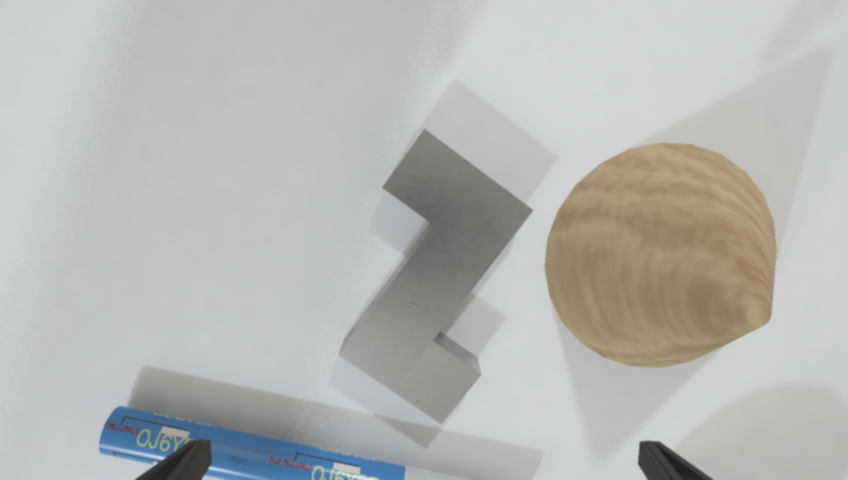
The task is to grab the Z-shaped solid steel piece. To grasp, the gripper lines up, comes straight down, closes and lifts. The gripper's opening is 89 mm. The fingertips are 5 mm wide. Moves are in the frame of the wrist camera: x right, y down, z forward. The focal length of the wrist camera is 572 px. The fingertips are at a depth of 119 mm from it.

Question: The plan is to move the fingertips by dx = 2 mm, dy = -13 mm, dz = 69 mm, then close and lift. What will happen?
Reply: It's held firmly, and lifts cleanly.

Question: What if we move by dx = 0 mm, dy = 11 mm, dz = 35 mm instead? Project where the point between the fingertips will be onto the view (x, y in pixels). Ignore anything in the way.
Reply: (424, 444)

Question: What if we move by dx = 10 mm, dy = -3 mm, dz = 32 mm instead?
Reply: (462, 395)
